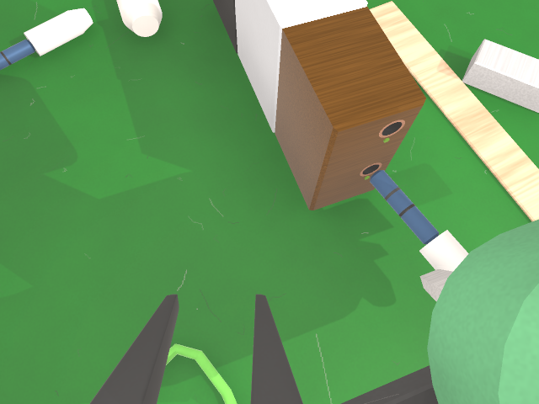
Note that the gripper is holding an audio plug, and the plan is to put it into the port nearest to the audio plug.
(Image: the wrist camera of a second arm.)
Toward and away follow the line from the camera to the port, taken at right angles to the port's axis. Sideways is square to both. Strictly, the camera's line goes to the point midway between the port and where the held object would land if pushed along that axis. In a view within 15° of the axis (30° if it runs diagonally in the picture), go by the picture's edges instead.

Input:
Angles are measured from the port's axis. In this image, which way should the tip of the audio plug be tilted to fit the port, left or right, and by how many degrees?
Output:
Right, 12 degrees
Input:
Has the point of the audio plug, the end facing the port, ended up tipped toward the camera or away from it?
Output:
Toward the camera
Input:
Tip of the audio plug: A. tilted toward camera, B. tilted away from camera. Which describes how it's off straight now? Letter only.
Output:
A
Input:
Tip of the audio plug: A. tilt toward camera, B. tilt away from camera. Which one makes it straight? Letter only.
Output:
B
